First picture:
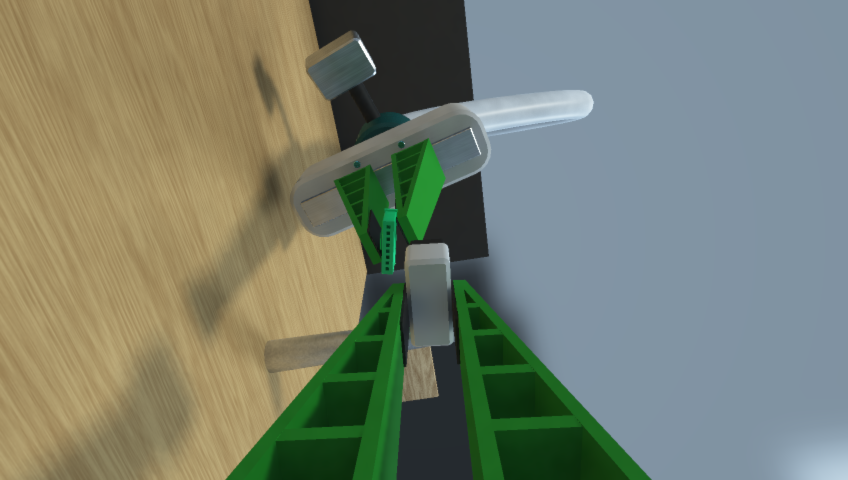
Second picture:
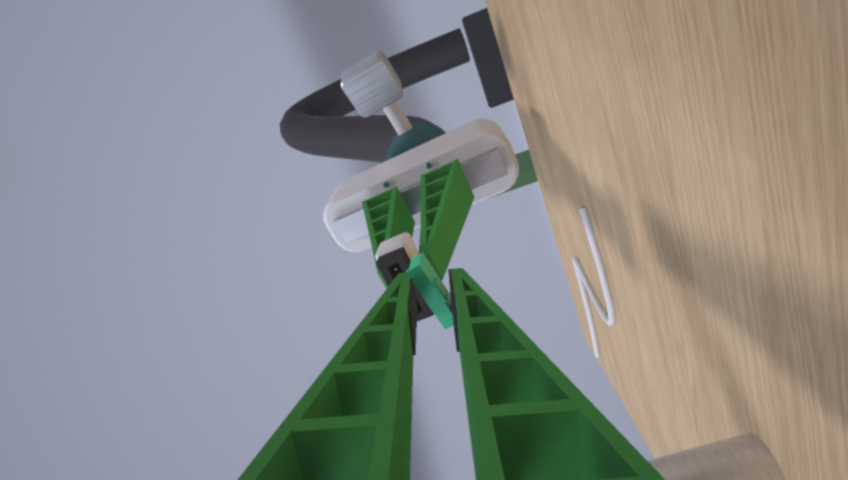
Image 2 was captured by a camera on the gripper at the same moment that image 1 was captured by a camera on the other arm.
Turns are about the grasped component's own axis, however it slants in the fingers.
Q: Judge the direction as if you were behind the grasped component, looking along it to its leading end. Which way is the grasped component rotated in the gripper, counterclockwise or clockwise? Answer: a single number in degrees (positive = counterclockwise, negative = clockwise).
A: 26.6
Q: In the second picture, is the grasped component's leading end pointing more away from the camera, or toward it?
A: away
